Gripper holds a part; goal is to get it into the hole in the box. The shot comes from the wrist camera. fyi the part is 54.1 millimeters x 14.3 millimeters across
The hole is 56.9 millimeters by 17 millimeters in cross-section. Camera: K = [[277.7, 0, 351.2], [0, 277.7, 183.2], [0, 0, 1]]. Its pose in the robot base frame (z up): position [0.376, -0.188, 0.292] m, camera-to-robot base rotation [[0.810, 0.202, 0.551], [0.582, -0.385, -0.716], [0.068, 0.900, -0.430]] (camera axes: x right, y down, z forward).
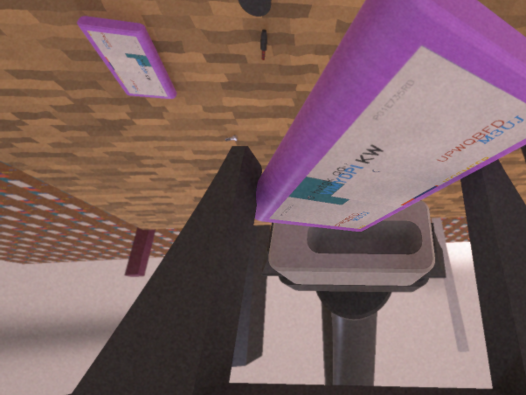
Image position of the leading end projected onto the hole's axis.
(365, 220)
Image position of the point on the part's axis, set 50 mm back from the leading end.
(382, 154)
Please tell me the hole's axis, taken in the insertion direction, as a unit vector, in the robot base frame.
[0.59, -0.80, 0.03]
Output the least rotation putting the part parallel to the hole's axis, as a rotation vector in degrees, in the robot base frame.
[-1, 0, 31]
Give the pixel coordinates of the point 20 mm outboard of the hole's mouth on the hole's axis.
(365, 223)
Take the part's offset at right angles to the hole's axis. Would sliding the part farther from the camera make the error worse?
Yes
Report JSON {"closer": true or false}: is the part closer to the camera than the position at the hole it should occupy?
{"closer": false}
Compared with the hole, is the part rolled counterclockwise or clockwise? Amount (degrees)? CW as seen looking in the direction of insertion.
Counterclockwise, 5°
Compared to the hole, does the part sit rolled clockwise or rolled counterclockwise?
Counterclockwise
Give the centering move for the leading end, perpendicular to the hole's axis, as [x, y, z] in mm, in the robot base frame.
[17.5, 13.2, 5.6]
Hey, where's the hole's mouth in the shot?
(364, 236)
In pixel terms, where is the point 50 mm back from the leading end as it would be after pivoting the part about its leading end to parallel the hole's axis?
(287, 143)
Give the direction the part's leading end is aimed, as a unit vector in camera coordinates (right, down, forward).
[-0.51, 0.41, 0.76]
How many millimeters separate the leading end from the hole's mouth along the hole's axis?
23.3 mm
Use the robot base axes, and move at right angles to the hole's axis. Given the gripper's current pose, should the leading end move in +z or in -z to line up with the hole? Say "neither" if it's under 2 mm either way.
+z
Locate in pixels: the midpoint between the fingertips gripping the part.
(359, 156)
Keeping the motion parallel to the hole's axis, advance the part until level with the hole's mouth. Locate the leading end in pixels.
(319, 228)
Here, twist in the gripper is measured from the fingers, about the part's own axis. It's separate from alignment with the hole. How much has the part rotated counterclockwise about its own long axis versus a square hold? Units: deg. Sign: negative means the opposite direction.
6
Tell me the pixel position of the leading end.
(313, 211)
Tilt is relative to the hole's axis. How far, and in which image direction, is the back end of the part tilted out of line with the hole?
31° to the right
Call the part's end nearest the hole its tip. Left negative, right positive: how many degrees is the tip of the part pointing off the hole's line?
-31°
